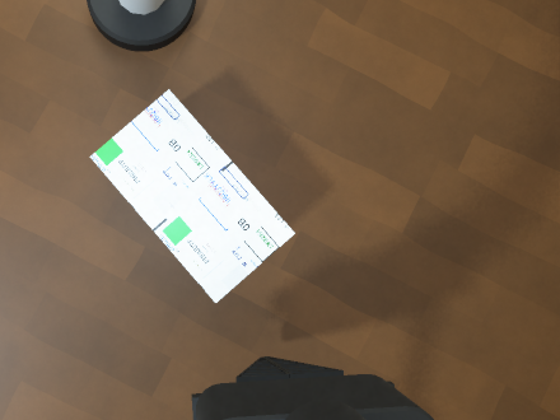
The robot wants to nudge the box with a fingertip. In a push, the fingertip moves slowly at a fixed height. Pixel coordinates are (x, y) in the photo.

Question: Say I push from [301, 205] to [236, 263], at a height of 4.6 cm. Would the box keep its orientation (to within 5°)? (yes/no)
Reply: no
